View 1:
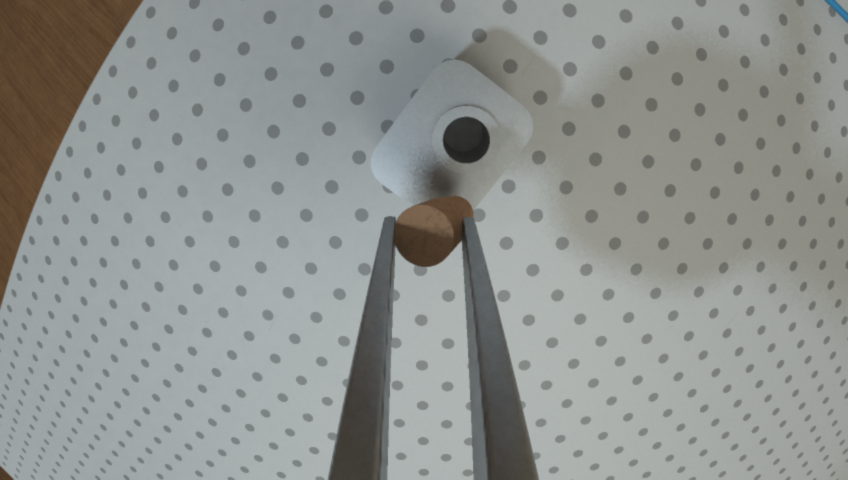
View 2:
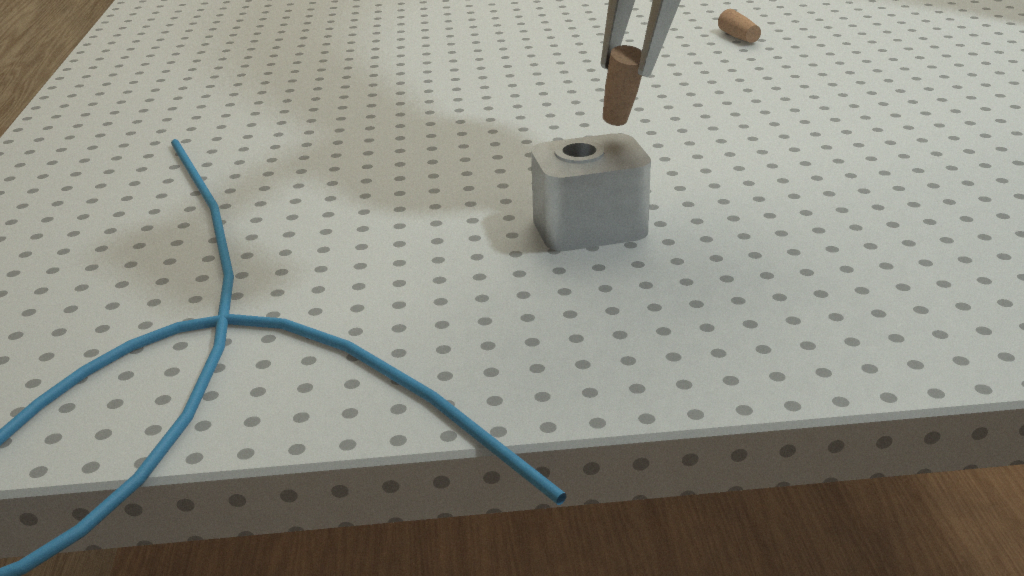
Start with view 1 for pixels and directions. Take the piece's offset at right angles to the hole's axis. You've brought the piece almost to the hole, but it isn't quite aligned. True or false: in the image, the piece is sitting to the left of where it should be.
True
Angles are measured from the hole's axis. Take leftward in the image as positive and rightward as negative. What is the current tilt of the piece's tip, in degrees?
-15°
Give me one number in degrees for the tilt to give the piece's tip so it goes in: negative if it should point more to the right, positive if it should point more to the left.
+15°
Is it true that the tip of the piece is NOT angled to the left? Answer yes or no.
yes
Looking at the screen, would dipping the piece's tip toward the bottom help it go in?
No
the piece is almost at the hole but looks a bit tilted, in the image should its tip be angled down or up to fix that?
its tip should be angled up.
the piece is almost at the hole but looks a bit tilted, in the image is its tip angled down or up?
its tip is angled down.
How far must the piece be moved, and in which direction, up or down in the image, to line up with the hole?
22.0 mm up
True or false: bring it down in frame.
False
